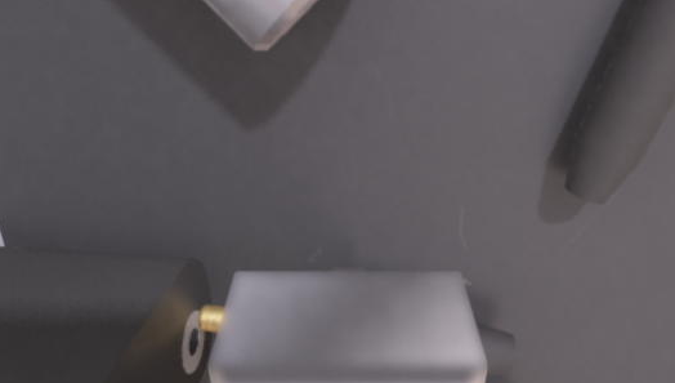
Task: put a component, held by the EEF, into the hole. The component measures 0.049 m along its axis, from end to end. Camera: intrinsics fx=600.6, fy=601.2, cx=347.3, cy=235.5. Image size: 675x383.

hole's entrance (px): [193, 341]
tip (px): [200, 317]
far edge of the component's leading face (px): [202, 317]
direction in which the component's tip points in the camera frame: [-0.99, -0.11, 0.01]
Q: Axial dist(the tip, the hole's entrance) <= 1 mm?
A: yes
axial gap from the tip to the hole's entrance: 0 mm
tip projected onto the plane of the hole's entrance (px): [198, 317]
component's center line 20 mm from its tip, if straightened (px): [327, 326]
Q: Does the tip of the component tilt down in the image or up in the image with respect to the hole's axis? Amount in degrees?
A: 2 degrees up
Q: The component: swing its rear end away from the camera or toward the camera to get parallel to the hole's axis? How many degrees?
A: 5 degrees toward
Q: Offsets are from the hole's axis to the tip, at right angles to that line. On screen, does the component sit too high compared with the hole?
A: Yes
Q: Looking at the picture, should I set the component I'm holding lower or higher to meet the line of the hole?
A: lower
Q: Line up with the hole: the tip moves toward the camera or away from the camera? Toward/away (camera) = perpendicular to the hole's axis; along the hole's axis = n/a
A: toward
